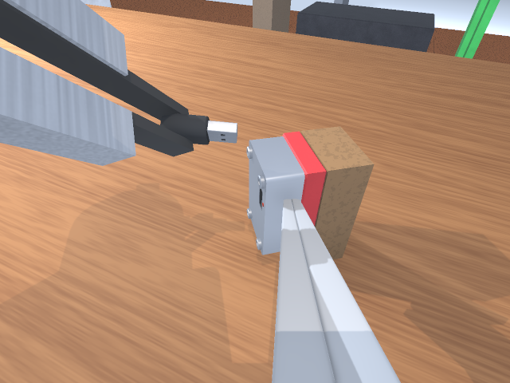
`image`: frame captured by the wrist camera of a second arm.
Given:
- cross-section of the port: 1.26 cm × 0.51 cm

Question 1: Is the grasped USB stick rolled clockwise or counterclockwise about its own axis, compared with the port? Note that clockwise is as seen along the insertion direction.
clockwise

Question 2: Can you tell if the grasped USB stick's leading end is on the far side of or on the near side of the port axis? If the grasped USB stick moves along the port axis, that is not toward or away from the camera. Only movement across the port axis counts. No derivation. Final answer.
near side
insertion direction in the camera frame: [0.97, -0.14, 0.20]
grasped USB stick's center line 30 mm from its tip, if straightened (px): (163, 141)

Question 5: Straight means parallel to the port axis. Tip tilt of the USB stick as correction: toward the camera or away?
As correction, the tip should be tilted 9° away from the camera.

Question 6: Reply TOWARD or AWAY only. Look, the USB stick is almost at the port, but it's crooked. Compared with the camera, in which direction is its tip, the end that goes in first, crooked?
TOWARD

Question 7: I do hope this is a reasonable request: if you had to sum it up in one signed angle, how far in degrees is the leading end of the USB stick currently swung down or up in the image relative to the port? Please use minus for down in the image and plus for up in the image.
-12°
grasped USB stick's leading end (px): (237, 133)
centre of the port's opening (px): (260, 197)
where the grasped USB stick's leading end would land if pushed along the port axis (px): (263, 130)
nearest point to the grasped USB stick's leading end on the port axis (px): (238, 200)

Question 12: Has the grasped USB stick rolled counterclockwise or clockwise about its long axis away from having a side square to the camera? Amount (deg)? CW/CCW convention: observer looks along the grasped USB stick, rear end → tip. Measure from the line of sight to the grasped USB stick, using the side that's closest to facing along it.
counterclockwise, 22 deg
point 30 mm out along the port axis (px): (202, 206)
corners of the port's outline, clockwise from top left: (259, 185), (262, 191), (261, 209), (259, 202)
